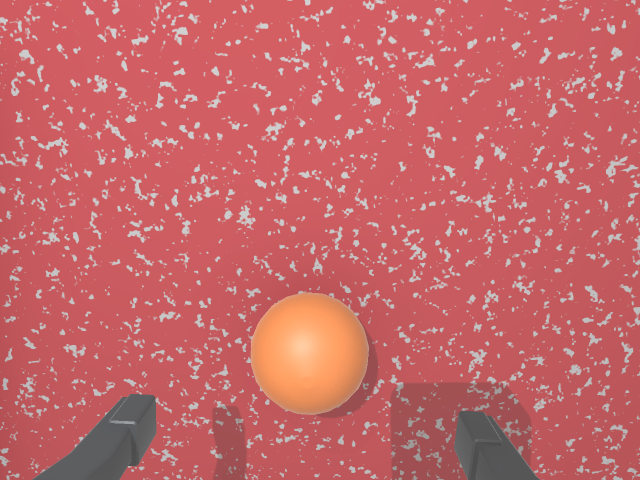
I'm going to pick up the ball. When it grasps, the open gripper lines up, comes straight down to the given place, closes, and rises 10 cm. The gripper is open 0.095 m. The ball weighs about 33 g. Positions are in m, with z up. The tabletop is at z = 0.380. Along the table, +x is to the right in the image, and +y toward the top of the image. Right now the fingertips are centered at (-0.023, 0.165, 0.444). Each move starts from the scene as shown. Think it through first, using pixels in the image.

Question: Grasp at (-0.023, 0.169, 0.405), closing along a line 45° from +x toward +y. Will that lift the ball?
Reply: Open fingertips: (227, 429) and (395, 274)
Their height above the table: 0.025 m
Way in: clear.
The fingers overlap it by 0.022 m from their tips.
Width at the pads: 0.046 m
Once gripped, the pads press on it about 10° from head-on.
Weight: about 33 g
Center of mass: (309, 351), 0.001 m horizontally from the middle of where it's gripped
The pads can hold that.
Answer: Yes.

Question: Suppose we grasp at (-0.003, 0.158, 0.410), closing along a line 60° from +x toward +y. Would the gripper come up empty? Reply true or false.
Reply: Open fingertips: (300, 477) and (424, 286)
Their height above the table: 0.030 m
Way in: clear.
The fingers overlap it by 0.009 m from their tips.
They meet a corner or a slope.
That's too steep for friction to hold.
Answer: true
